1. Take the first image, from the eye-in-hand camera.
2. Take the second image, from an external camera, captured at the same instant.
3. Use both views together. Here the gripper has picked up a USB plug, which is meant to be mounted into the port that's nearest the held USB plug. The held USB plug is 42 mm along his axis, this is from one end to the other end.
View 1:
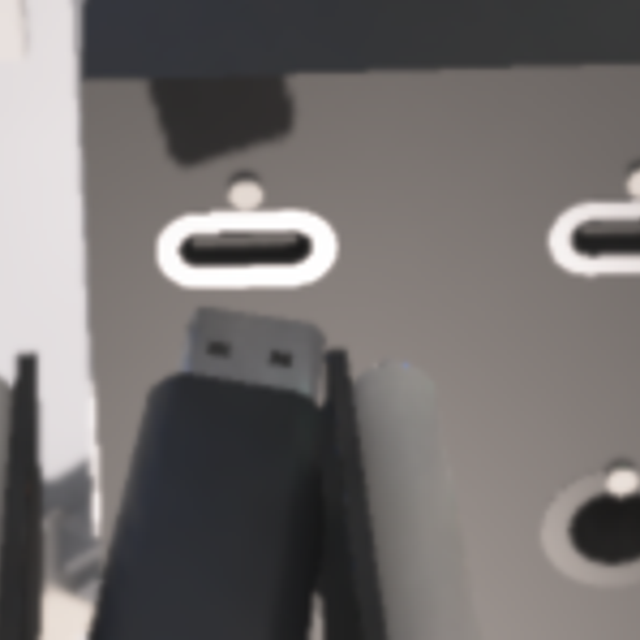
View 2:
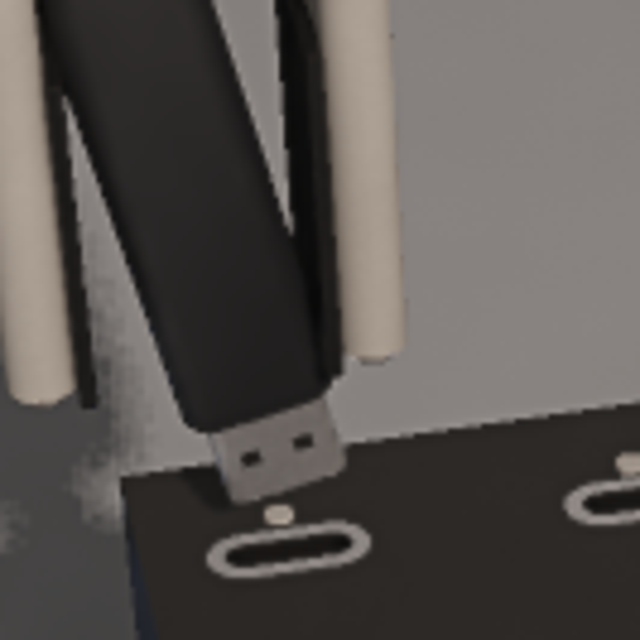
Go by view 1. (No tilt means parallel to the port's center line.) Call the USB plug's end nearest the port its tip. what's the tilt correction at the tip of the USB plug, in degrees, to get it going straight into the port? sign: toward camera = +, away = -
+2°
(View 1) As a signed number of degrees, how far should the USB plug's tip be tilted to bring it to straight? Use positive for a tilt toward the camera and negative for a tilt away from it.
+2°
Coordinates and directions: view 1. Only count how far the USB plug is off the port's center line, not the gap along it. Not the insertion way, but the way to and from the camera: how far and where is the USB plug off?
0.6 mm too far from the camera
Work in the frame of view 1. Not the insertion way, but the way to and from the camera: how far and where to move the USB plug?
0.6 mm closer to the camera
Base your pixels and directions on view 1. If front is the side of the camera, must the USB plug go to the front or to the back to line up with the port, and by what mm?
To the front, 0.6 mm.
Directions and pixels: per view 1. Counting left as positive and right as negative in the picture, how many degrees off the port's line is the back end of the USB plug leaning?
12°
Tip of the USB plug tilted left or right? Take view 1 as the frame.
Right
